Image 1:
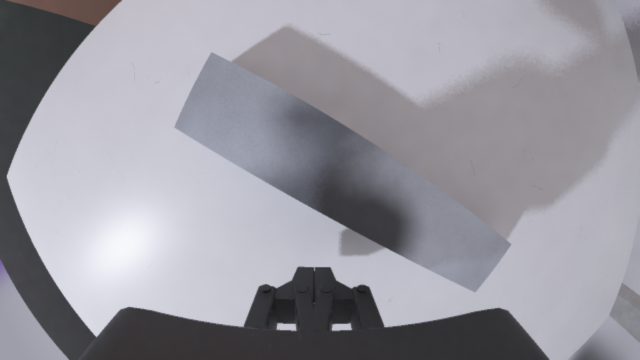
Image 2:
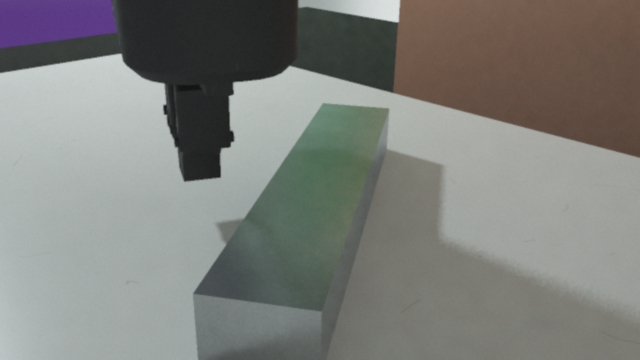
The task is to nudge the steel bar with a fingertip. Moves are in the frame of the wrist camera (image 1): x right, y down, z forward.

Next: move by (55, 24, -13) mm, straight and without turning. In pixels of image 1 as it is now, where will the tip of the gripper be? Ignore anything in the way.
(420, 324)

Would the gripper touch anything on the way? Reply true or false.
false

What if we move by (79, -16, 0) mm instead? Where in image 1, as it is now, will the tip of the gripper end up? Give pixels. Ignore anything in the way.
(458, 242)

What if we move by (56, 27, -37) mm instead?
(440, 353)
